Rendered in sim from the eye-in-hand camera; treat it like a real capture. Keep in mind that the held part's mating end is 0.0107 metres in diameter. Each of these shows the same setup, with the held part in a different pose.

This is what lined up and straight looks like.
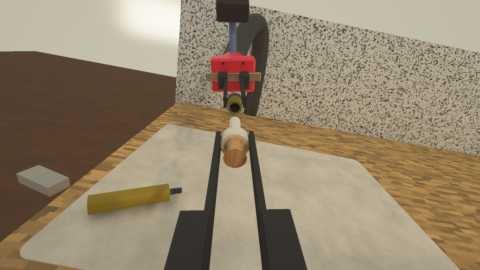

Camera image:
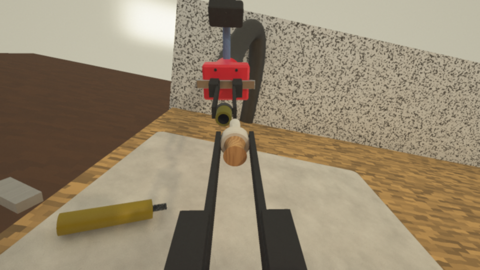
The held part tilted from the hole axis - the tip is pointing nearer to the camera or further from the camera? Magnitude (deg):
Further, 3°
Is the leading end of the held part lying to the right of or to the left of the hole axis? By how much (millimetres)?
Right, 12 mm
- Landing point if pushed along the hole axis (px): [234, 119]

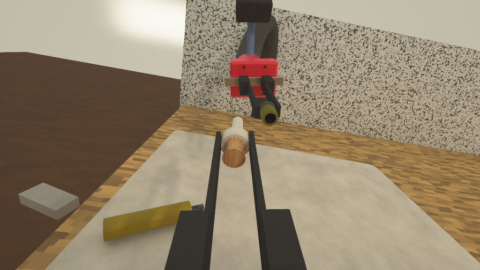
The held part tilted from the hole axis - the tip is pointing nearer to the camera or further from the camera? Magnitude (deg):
Further, 1°
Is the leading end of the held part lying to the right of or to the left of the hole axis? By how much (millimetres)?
Left, 33 mm
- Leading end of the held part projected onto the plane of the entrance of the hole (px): [237, 120]

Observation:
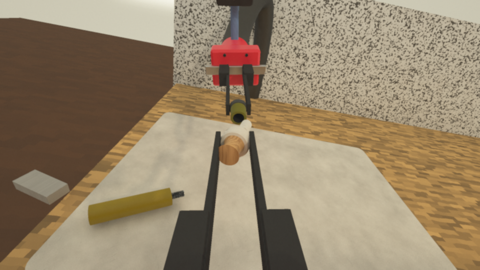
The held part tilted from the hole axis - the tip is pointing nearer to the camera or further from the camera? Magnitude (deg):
Further, 14°
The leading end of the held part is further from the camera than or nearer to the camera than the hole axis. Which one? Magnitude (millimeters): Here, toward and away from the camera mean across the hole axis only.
Further, 1 mm
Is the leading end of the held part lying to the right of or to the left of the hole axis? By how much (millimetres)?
Right, 8 mm
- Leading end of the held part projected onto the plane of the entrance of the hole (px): [246, 118]

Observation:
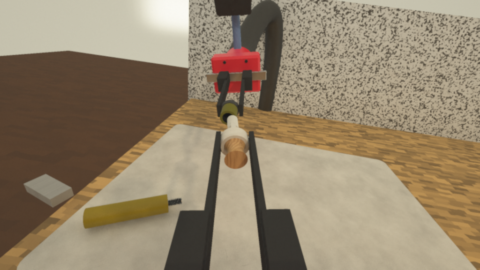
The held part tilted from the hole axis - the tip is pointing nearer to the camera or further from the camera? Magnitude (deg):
Further, 2°
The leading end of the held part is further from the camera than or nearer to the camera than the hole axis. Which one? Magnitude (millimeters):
Nearer, 1 mm
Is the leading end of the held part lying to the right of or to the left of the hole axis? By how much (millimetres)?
Right, 5 mm
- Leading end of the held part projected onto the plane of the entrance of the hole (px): [232, 117]

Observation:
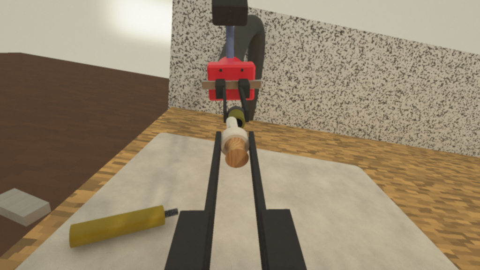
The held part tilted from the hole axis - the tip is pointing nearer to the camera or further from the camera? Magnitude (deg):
0°
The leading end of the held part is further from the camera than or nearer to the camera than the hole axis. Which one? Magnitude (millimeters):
Nearer, 4 mm
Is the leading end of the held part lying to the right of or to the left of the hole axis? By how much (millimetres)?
Left, 6 mm
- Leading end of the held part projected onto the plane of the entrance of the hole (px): [231, 120]

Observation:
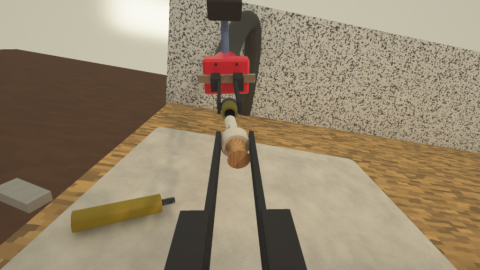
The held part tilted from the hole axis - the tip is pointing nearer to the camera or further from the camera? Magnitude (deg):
Nearer, 2°
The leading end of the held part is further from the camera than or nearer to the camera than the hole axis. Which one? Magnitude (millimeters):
Nearer, 2 mm
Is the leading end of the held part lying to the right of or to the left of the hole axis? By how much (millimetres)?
0 mm
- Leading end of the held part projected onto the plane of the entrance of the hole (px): [229, 112]

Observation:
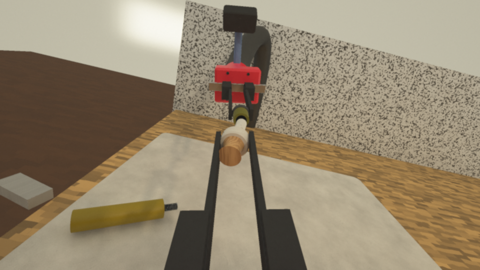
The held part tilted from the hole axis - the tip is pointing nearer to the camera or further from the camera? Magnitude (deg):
Further, 2°
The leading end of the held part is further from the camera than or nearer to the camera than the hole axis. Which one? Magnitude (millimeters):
Nearer, 2 mm
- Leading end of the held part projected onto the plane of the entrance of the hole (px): [241, 118]
